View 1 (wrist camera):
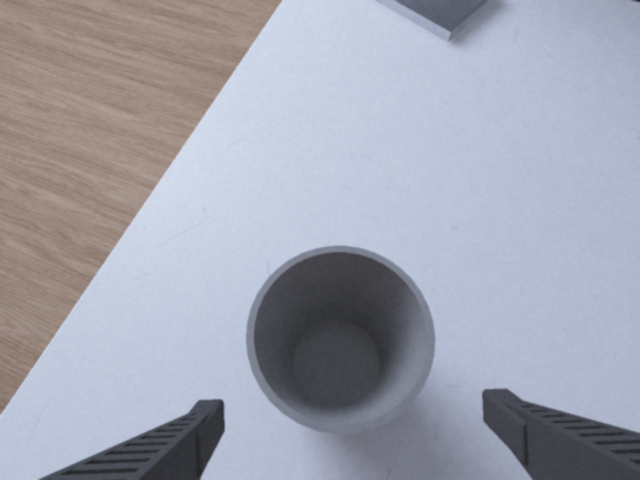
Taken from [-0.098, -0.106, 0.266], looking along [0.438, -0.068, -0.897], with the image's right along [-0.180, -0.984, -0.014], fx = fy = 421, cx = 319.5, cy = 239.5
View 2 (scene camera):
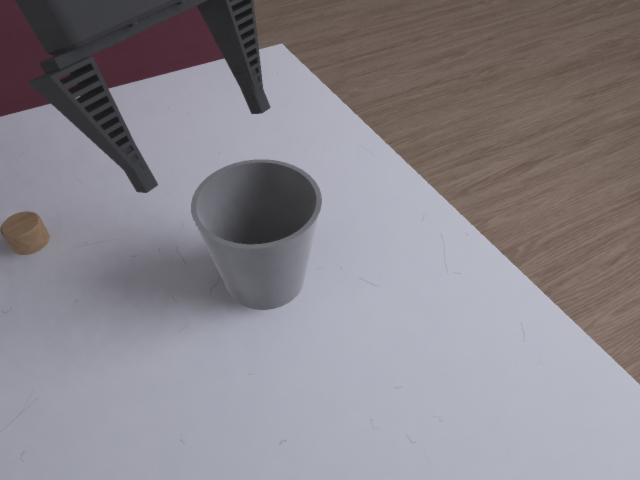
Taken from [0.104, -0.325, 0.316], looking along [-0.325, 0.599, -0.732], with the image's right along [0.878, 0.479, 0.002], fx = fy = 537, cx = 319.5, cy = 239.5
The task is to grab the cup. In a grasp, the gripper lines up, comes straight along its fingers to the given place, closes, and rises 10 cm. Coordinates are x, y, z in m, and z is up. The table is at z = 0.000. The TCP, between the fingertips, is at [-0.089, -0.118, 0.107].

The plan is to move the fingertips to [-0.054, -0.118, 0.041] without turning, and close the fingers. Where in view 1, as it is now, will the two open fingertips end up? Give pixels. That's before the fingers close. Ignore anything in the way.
[246, 353] and [417, 347]

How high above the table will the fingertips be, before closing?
0.041 m

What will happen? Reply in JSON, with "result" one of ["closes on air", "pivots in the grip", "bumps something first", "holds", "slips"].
{"result": "holds"}
